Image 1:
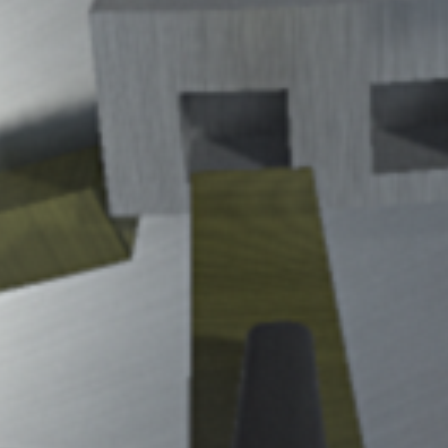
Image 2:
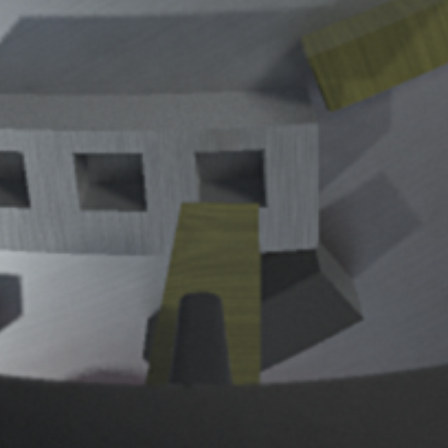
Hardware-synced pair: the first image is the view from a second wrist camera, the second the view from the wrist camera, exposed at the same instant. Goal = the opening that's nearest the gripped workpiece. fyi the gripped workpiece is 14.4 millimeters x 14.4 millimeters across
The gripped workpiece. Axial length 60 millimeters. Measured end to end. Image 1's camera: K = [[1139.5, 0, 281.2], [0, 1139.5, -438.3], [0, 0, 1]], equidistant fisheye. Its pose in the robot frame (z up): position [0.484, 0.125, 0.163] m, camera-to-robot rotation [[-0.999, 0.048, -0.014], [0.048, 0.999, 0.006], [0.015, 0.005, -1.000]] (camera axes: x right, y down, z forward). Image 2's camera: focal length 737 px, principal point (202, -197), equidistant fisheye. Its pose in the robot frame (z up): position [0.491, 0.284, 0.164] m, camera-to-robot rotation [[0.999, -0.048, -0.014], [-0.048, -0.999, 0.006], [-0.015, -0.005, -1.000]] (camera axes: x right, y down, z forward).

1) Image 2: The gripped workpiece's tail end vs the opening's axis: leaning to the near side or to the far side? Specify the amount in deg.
Near side, 1 degree
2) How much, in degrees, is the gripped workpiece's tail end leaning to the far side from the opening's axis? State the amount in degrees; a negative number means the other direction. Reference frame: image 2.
-1
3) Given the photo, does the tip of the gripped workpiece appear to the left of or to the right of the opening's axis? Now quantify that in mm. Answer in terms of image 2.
Left, 2.5 mm
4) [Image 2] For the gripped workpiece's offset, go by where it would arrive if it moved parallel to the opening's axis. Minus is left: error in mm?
-2.5 mm
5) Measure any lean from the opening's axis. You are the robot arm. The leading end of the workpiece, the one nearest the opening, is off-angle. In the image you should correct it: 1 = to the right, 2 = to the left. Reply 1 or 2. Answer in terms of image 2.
2
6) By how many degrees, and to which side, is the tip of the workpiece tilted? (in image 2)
3° to the right
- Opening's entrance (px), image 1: (235, 137)
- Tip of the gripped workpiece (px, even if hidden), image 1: (253, 214)
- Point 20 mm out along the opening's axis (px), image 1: (232, 213)
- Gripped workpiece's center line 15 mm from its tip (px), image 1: (258, 285)
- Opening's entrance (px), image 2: (231, 180)
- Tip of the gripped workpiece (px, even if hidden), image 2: (220, 232)
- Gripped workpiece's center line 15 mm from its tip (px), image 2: (216, 275)
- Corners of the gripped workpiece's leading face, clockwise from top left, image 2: (185, 203), (255, 204), (254, 259), (186, 258)
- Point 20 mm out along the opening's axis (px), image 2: (233, 229)
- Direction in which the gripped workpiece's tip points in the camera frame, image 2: [0.07, 0.02, 1.00]
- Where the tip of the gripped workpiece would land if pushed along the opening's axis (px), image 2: (219, 181)
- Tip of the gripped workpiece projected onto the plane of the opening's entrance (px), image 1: (254, 135)
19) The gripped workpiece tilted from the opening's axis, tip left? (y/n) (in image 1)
Yes
